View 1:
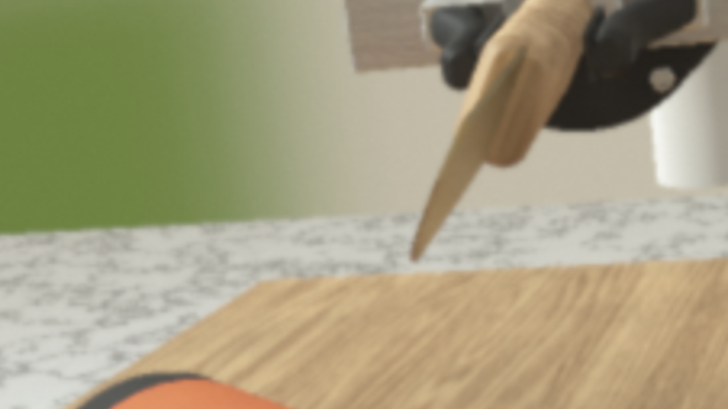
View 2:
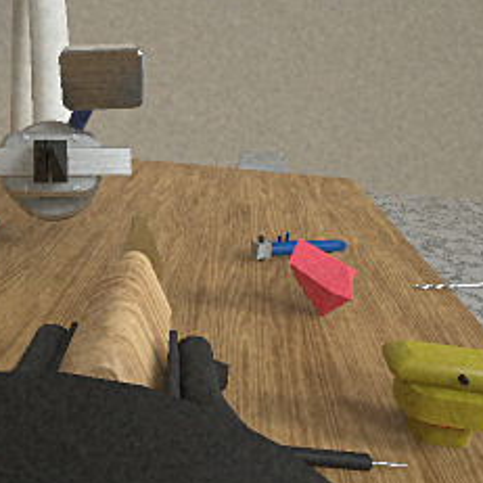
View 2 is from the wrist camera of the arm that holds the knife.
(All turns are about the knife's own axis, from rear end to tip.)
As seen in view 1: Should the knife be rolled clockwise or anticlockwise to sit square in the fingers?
Anticlockwise

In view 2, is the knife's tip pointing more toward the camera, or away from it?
Away

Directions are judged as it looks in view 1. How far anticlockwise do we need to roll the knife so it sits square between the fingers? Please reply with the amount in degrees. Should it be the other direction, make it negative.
28

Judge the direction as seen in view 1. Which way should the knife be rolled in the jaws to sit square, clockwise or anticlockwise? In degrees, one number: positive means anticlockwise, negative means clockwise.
28
